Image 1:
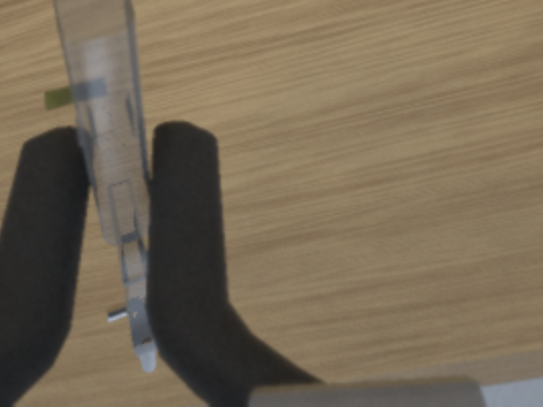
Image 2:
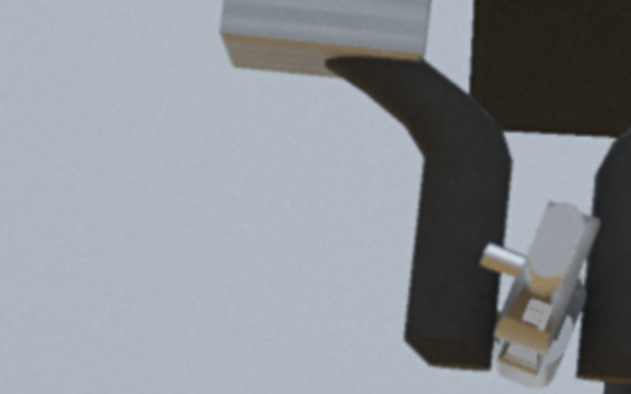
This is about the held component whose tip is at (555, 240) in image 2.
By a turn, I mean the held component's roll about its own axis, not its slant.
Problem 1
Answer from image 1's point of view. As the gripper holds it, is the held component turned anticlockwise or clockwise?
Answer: anticlockwise
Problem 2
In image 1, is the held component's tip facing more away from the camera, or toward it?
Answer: away
